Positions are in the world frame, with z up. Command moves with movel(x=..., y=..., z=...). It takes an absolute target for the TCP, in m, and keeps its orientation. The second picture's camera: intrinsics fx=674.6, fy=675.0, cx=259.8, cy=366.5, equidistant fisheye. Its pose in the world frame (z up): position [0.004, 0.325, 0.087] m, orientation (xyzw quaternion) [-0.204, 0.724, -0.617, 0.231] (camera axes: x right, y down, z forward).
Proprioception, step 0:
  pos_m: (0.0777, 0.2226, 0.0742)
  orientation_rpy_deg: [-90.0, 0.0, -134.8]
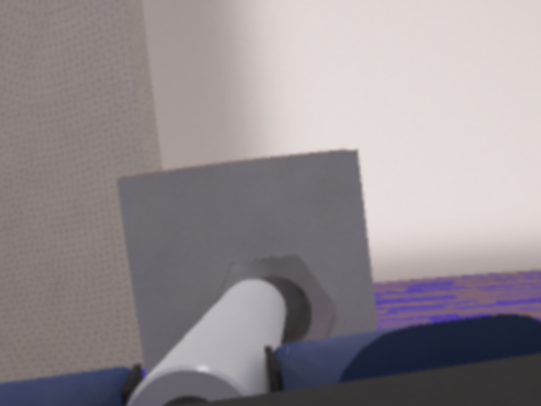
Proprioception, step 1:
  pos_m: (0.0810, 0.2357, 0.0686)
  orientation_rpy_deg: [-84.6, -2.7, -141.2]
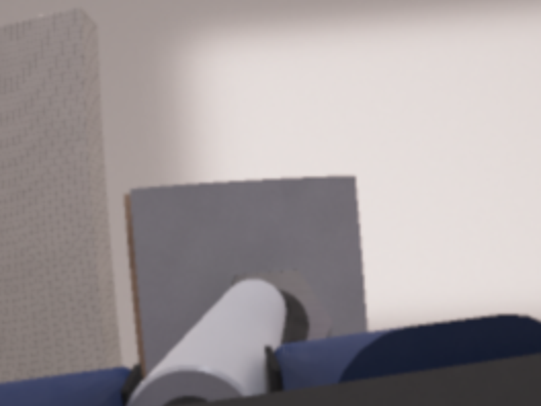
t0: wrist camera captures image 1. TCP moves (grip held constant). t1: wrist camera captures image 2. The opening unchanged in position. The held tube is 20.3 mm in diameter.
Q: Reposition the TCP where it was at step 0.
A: movel(x=0.0777, y=0.2226, z=0.0742)
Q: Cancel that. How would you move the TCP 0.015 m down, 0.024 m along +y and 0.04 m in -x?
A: movel(x=0.0410, y=0.2597, z=0.0536)
